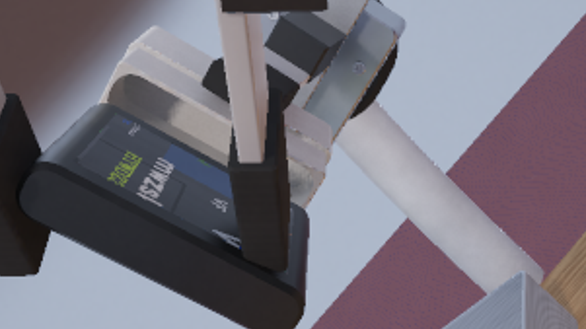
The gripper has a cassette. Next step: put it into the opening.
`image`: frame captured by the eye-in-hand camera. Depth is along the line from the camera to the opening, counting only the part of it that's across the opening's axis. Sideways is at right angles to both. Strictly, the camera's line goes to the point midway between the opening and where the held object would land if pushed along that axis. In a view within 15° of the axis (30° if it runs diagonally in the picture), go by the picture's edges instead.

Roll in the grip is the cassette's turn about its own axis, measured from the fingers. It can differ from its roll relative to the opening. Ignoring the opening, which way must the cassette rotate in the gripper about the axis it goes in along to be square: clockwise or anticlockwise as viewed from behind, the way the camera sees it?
anticlockwise
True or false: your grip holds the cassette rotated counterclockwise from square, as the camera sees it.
False
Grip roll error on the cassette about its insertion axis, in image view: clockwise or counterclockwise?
clockwise
